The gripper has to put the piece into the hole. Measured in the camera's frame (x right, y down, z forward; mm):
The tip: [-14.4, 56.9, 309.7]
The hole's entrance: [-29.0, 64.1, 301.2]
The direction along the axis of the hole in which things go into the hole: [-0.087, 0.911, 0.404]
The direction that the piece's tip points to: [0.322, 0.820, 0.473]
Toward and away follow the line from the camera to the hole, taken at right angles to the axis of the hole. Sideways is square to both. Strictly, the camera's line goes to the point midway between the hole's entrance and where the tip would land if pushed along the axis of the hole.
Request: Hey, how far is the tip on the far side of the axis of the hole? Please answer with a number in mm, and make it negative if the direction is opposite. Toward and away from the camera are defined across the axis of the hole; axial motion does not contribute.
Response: 10
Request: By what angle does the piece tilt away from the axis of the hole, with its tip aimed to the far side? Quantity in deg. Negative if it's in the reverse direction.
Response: 6
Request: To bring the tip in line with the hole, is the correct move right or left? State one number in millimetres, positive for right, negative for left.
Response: -14
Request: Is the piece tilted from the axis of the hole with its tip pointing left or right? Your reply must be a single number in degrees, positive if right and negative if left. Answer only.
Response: 24
